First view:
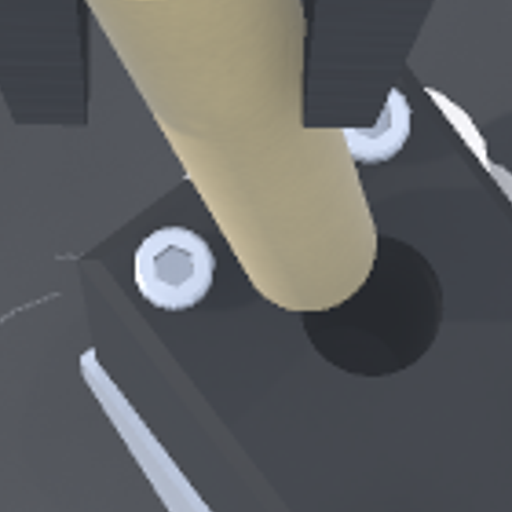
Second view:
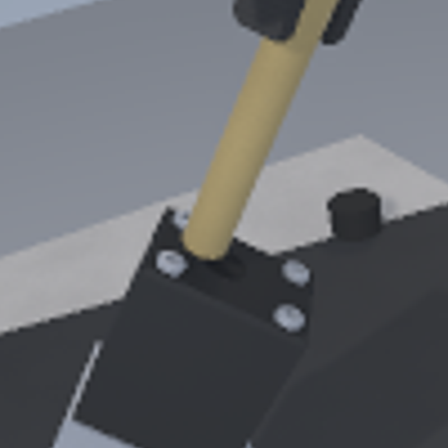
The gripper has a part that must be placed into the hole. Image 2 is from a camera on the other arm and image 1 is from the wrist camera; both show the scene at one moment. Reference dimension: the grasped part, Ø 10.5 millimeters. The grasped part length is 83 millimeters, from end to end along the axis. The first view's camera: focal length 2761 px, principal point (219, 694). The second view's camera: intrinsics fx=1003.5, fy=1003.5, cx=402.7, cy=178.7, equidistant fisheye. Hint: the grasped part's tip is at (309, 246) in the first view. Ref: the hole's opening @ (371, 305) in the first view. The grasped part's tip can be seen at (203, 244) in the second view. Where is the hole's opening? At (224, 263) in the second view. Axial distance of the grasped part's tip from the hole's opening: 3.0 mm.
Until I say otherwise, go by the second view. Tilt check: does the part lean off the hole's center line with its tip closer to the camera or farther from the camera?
Farther

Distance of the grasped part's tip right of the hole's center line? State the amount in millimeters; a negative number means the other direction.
-6

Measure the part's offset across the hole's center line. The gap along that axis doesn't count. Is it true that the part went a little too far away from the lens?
No

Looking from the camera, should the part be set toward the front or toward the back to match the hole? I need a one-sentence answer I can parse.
It should be set toward the back.

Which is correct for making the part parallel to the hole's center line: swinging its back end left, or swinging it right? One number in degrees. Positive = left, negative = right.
-4

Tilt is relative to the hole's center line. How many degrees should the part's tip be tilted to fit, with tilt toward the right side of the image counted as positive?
-4°

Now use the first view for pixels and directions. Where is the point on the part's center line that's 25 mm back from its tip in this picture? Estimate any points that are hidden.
(275, 170)

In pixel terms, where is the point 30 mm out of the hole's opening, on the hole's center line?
(401, 221)

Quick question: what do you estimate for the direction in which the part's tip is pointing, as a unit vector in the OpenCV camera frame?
[0.13, 0.05, 0.99]

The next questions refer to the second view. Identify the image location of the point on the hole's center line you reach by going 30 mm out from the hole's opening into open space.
(282, 156)

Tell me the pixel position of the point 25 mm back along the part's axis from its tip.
(240, 156)

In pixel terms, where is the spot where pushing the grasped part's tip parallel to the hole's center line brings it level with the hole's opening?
(198, 254)

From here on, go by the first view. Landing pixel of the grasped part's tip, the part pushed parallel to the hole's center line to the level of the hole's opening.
(307, 254)
